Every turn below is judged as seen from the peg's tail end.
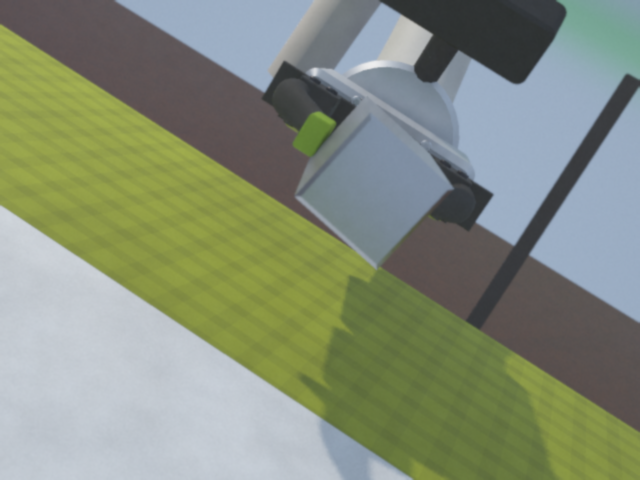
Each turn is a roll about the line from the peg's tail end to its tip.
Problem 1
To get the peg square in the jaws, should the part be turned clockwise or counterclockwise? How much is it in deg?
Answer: 10.1° clockwise
